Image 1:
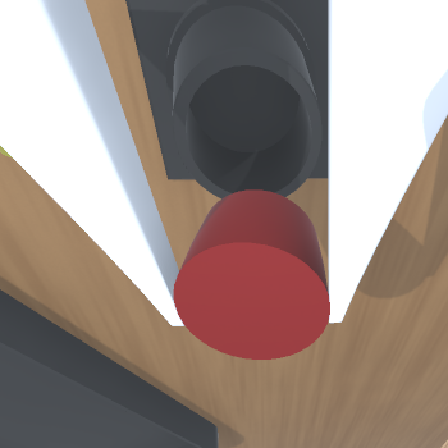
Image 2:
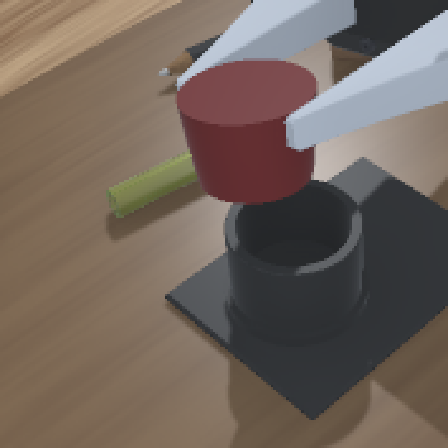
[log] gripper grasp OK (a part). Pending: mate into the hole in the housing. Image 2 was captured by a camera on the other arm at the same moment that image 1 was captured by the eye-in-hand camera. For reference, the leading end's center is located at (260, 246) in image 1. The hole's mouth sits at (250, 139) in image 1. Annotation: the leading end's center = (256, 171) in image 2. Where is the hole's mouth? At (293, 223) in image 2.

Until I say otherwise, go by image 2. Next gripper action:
Swing the part's back end 2 degrees right and 10 degrees to the near side, pivoting on its leading end. Move the part 0.9 cm right and 0.8 cm to the far side. Then guide it straight in.
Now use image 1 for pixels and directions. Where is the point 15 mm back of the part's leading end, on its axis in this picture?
(256, 284)
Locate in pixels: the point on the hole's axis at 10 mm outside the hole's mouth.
(253, 161)
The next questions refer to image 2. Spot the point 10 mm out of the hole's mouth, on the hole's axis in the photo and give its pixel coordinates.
(292, 197)
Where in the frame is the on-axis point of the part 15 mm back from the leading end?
(250, 120)
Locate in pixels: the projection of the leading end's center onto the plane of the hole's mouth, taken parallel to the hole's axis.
(262, 245)
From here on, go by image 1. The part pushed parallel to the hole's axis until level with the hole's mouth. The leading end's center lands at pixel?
(252, 182)
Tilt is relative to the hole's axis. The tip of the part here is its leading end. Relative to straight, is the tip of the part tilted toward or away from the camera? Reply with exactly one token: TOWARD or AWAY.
AWAY
